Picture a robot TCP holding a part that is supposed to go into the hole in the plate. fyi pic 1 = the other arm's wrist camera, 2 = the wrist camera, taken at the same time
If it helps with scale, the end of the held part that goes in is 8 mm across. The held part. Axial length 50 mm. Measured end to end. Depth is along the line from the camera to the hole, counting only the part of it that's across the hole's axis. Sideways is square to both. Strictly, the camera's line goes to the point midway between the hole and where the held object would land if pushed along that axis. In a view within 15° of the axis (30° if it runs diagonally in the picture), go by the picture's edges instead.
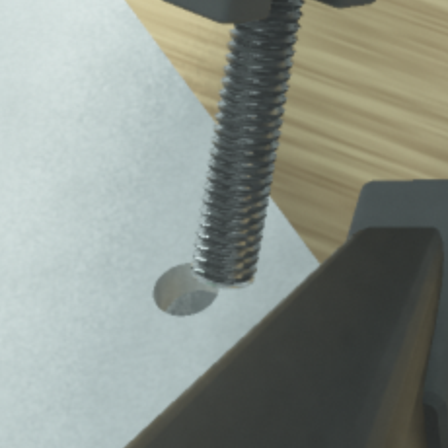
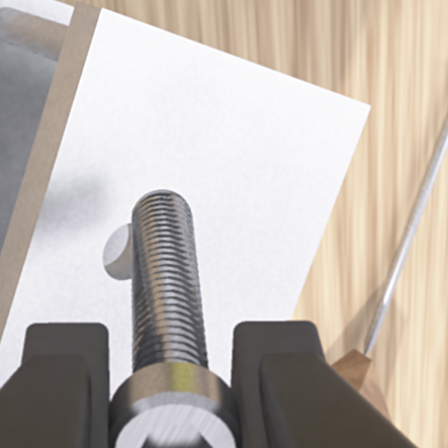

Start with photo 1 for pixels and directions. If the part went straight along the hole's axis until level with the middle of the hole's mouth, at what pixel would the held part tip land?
(234, 315)
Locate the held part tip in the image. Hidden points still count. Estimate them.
(222, 276)
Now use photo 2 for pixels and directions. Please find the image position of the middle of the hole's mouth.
(127, 251)
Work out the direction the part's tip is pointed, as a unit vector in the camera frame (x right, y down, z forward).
[0.02, -0.55, 0.84]
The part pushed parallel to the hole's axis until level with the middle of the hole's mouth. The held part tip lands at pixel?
(126, 198)
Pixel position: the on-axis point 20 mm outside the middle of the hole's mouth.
(218, 303)
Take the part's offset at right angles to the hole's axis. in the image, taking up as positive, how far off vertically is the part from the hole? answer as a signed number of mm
+6.3 mm
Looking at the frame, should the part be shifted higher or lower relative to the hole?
Lower
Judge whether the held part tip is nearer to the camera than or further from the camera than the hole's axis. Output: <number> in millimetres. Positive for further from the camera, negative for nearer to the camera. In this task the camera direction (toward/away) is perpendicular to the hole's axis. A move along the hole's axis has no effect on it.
-4.7
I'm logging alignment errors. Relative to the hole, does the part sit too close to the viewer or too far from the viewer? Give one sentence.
It sits too close to the viewer.
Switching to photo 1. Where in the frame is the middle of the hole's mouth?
(186, 289)
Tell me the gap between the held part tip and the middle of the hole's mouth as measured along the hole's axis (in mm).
8.1 mm
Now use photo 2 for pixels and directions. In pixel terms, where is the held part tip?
(161, 215)
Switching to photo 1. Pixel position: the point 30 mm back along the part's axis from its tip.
(262, 41)
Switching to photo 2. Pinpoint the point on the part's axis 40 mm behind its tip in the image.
(171, 392)
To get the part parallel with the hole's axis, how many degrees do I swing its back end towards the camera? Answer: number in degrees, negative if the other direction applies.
-27
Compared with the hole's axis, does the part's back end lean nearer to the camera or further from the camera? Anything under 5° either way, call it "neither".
Nearer
